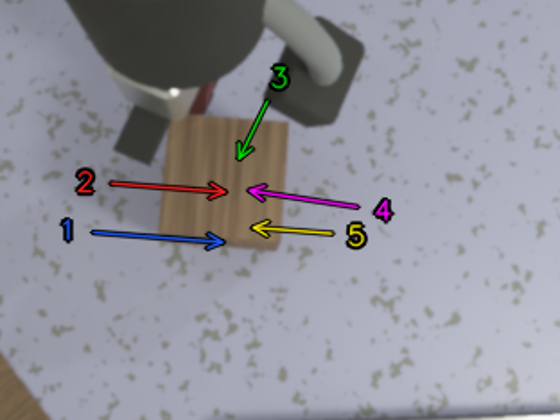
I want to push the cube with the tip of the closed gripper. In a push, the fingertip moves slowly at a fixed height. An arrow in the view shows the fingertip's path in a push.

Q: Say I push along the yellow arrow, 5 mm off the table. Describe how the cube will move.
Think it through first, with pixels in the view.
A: The push goes from (332, 233) to (253, 227).
In the view, it goes mostly left.
The center of mass is at (226, 187). Projected to the push's height, it's at (228, 195).
The push's line passes below the center of mass.
Pushing left, below the center of mass, turns it clockwise.
Answer: It slides, and turns clockwise by about 25° (seen from above).
